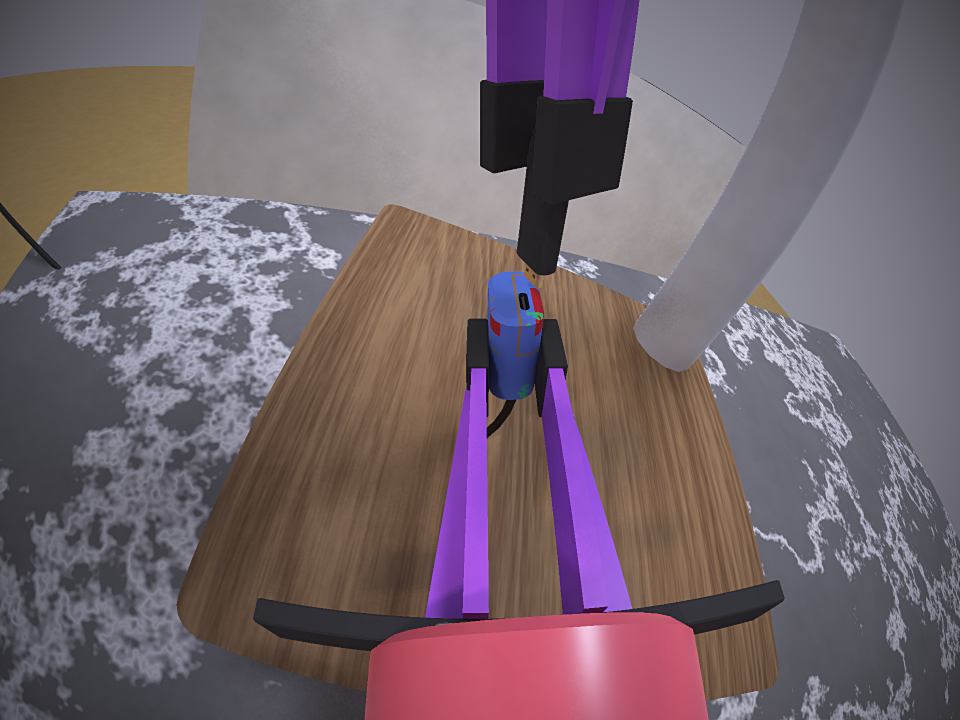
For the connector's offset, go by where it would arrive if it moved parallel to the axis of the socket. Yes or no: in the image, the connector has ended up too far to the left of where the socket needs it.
No

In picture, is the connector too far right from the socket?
Yes

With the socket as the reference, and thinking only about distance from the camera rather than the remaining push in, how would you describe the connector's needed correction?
Closer to the camera

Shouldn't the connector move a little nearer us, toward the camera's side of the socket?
Yes

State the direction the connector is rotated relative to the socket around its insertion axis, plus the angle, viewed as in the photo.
counterclockwise, 24.3°

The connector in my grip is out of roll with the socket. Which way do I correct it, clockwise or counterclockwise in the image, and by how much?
Clockwise, by 24.3°.

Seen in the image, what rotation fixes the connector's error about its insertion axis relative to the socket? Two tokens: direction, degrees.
clockwise 24.3

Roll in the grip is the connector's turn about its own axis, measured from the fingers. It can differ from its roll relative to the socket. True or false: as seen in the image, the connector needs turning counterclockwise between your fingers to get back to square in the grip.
True

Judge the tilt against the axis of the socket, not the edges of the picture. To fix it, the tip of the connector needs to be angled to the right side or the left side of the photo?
It needs to be angled to the right side.

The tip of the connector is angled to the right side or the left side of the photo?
It is angled to the left side.
